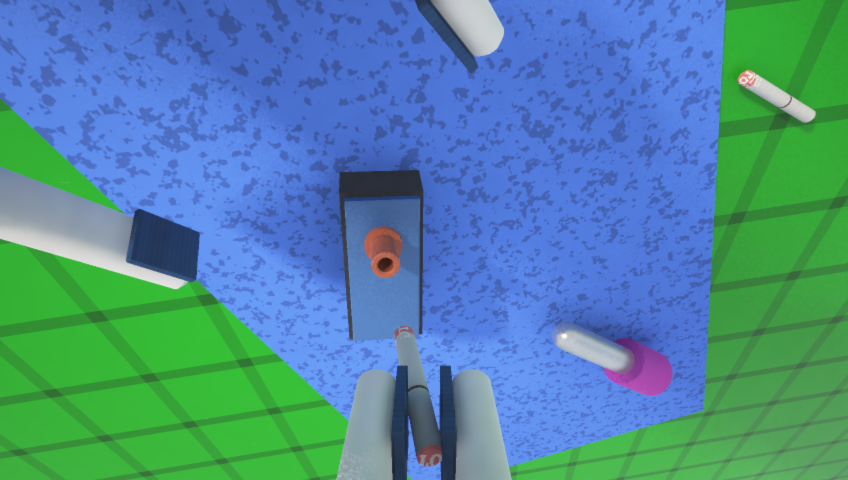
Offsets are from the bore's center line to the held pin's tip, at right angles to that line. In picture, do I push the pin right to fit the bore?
No
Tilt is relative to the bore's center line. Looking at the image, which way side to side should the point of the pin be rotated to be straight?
Right
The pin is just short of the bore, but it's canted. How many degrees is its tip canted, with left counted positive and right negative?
+2°
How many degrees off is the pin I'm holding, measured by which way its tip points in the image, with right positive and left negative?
-2°
